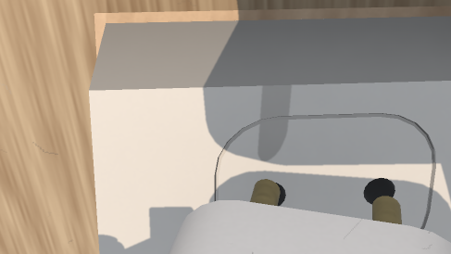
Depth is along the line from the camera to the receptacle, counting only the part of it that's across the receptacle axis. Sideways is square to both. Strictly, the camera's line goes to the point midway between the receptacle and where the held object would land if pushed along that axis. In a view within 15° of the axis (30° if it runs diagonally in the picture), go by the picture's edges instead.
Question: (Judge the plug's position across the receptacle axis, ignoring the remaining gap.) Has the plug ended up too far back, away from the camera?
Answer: No
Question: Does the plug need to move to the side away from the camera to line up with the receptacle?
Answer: Yes
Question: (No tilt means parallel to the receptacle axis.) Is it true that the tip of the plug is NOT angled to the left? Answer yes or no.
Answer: yes
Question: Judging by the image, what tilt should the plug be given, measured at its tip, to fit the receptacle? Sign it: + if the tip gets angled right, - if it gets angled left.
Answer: -16°
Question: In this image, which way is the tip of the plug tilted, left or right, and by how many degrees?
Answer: Right, 16 degrees
